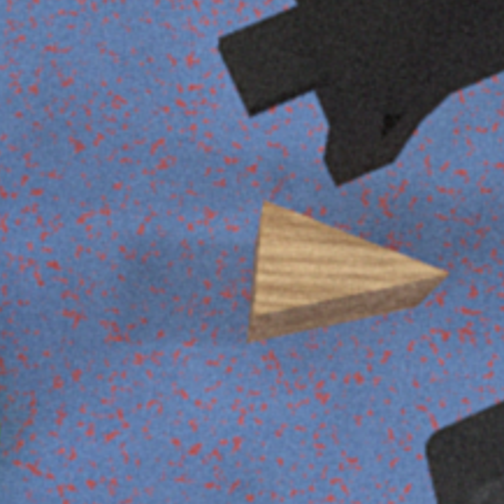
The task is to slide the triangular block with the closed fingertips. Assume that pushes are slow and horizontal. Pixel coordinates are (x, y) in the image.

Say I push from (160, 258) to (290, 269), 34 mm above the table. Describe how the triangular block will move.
It slides along with almost no turn.
